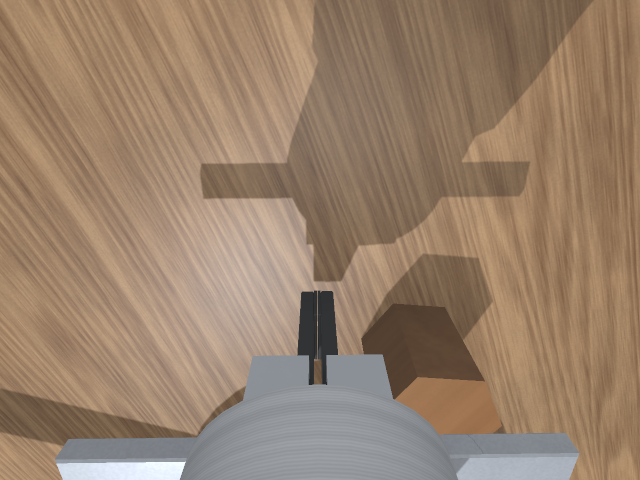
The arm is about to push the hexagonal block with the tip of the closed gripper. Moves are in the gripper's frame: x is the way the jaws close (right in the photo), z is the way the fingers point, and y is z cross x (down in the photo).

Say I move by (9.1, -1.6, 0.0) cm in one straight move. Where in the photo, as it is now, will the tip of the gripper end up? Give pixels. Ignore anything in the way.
(574, 271)

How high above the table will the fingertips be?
1.9 cm

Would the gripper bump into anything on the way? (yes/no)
no

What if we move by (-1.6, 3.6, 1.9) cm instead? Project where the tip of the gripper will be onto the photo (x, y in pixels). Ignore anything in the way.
(281, 354)
